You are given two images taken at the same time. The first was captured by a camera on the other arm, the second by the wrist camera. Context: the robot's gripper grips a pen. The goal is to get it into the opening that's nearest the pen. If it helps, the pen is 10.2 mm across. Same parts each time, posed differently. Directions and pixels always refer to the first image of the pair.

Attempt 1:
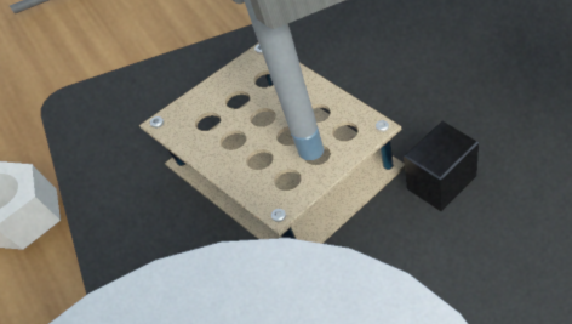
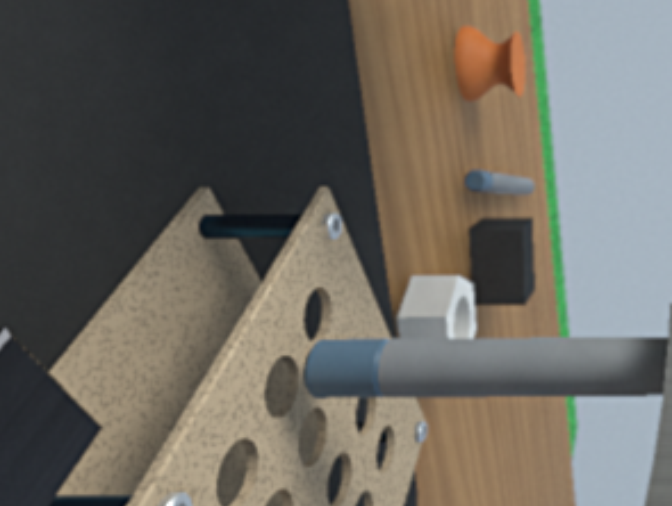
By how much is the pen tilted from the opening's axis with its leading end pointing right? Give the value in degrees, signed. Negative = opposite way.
0
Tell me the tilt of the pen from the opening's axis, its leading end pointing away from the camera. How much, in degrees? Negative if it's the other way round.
0
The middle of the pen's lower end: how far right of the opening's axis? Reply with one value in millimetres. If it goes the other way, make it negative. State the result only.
-1.8
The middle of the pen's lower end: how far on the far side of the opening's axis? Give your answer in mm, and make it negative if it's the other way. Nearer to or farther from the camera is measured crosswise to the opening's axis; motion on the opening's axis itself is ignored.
-2.5
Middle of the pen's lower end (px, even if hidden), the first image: (311, 152)
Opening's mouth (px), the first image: (317, 154)
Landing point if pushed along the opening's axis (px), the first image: (314, 160)
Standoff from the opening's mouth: 5.1 mm

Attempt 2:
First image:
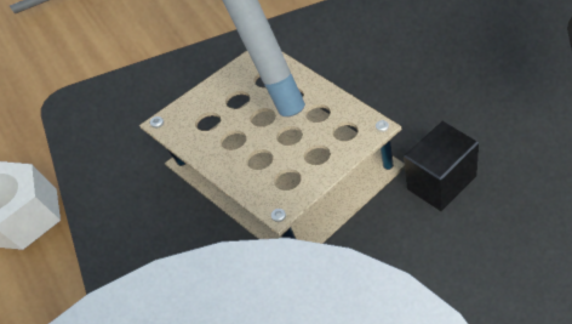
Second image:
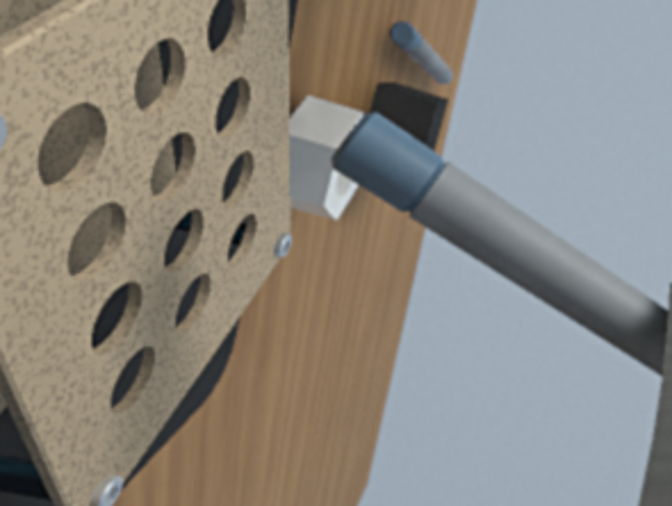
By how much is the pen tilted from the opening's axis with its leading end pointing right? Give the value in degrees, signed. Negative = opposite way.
+7
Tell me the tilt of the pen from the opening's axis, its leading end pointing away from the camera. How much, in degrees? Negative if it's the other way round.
-20
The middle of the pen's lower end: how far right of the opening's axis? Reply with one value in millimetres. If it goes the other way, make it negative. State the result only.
-3.5
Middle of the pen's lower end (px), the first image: (293, 111)
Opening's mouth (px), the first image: (317, 154)
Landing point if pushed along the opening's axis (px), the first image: (307, 155)
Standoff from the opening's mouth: 23.8 mm
